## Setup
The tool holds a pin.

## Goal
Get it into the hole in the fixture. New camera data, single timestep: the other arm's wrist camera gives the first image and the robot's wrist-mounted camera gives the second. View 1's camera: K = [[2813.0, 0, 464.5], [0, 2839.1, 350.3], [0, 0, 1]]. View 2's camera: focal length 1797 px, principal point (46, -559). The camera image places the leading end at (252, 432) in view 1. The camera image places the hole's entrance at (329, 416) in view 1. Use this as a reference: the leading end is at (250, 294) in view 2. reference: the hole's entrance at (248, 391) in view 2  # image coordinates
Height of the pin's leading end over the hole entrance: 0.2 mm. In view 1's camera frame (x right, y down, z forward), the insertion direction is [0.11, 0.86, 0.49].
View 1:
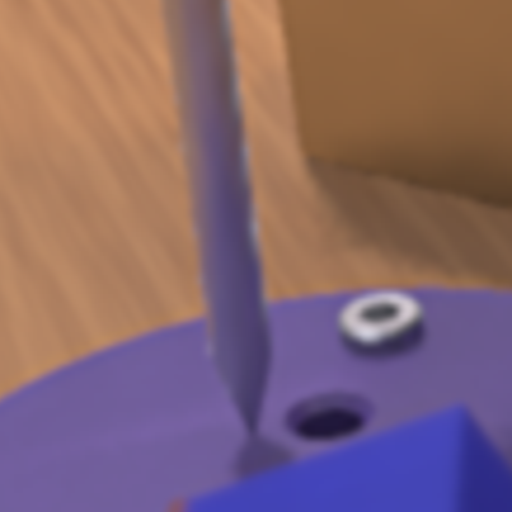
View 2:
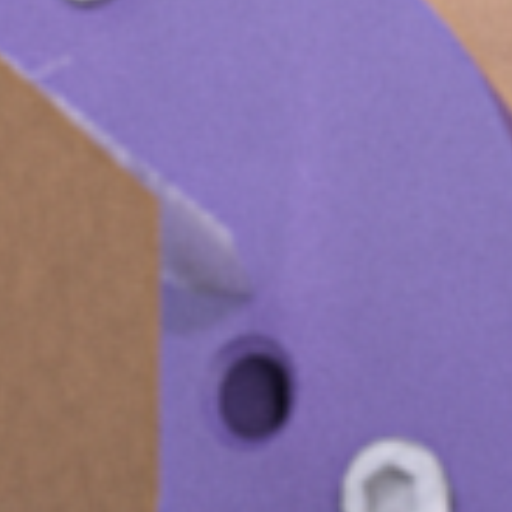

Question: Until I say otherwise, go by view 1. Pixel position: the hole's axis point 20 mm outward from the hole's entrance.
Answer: (293, 181)
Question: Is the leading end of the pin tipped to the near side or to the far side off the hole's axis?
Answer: Far side
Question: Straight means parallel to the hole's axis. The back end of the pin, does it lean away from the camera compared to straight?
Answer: No
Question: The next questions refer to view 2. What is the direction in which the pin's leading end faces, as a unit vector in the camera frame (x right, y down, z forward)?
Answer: [0.52, 0.62, 0.59]
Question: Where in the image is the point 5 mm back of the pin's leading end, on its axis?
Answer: (216, 268)
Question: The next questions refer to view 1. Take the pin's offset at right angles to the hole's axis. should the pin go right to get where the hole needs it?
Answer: yes
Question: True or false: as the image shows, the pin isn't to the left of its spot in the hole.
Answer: False
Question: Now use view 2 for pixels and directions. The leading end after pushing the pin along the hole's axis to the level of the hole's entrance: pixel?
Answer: (251, 295)
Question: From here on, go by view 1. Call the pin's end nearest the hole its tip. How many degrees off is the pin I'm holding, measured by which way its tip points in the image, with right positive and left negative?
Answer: -2°
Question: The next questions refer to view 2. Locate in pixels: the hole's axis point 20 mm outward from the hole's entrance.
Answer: (108, 277)
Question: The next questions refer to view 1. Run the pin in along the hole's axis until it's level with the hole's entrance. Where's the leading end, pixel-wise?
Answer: (253, 434)
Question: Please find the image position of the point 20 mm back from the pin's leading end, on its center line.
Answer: (221, 201)
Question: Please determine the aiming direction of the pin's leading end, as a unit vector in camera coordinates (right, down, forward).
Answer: [0.07, 0.85, 0.53]
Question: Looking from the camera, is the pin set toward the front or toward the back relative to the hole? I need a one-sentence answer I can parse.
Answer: It is set toward the front.
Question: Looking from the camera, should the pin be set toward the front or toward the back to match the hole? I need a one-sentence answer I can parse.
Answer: It should be set toward the back.
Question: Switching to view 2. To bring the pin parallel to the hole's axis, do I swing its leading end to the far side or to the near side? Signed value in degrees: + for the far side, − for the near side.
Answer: +1
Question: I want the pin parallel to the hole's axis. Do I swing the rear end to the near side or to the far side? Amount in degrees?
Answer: 1° to the near side
